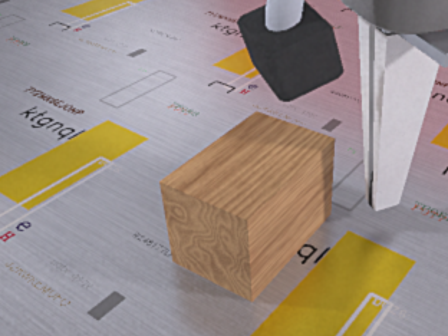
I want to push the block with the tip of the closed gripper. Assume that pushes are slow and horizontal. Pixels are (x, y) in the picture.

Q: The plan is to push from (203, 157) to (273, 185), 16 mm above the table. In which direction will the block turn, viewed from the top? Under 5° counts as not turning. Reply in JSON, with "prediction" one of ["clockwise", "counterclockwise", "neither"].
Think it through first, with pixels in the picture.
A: In the picture, it goes mostly right.
The center of mass is at (254, 199). Projected to the push's height, it's at (255, 215).
The push's line passes above the center of mass.
Pushing right, above the center of mass, turns it clockwise.
Answer: {"prediction": "clockwise"}
